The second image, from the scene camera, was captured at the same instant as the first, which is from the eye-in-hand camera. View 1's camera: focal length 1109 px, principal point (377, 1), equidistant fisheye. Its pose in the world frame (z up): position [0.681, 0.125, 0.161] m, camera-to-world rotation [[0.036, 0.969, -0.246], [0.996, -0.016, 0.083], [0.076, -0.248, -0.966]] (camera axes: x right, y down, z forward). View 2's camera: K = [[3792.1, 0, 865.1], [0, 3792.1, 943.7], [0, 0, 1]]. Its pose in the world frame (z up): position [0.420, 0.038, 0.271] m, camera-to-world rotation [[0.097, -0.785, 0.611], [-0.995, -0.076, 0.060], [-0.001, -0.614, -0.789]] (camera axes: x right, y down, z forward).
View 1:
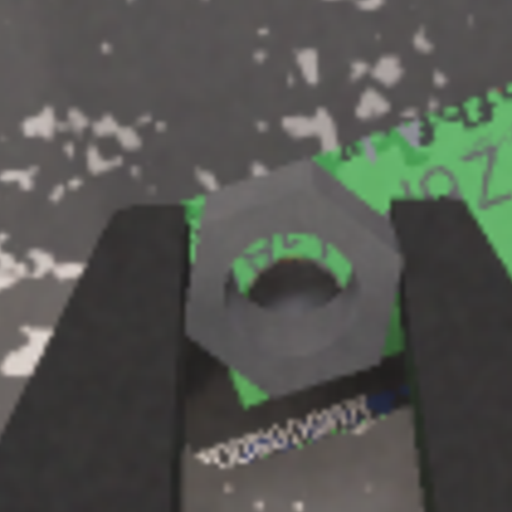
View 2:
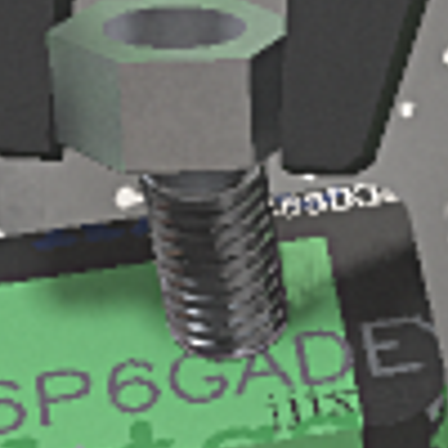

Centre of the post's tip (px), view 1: (295, 309)
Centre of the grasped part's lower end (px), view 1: (290, 258)
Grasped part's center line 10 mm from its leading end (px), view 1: (291, 295)
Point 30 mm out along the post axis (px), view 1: (296, 319)
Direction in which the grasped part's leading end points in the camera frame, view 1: [-0.08, -0.13, 0.99]
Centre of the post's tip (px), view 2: (199, 153)
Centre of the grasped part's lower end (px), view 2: (180, 139)
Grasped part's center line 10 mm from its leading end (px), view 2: (174, 29)
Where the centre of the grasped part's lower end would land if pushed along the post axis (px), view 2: (190, 192)
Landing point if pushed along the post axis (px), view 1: (290, 259)
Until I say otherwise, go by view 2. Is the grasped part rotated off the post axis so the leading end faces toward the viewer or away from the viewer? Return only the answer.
Toward
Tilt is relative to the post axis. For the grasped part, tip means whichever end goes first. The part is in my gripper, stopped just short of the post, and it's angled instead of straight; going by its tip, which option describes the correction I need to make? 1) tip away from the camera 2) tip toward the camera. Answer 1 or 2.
1
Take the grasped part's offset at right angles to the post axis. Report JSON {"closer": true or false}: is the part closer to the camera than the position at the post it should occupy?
{"closer": true}
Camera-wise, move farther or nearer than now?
Farther
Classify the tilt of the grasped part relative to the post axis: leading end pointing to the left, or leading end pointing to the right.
Left
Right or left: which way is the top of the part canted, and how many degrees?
Right, 6.9 degrees
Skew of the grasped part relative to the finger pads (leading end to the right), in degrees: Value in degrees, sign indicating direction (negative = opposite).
-0.4
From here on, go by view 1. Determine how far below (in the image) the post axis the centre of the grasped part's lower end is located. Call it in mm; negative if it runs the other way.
-5.4
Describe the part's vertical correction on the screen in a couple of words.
Move it down
